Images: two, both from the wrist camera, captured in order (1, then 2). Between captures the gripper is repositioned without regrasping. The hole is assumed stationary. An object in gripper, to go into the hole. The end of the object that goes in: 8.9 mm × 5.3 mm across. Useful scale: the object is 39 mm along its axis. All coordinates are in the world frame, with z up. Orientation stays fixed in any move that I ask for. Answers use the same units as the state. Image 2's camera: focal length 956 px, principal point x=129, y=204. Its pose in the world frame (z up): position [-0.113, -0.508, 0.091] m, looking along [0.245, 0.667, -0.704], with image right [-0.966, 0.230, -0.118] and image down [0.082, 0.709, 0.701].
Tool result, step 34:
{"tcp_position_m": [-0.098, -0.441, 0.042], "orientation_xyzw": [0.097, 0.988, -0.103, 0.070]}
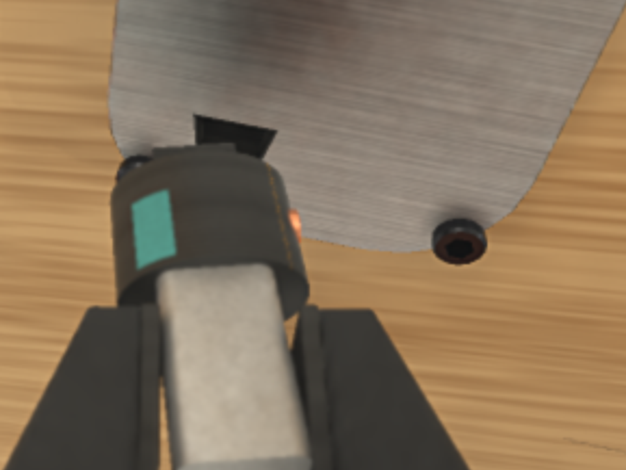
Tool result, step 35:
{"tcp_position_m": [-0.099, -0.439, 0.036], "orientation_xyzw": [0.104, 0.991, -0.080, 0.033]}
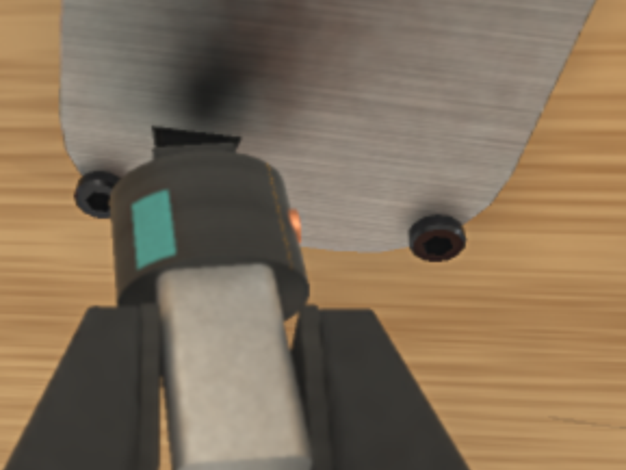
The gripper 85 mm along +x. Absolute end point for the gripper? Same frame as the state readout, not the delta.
[-0.014, -0.439, 0.036]
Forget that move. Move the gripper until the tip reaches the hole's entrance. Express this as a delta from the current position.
[0.000, 0.001, -0.003]
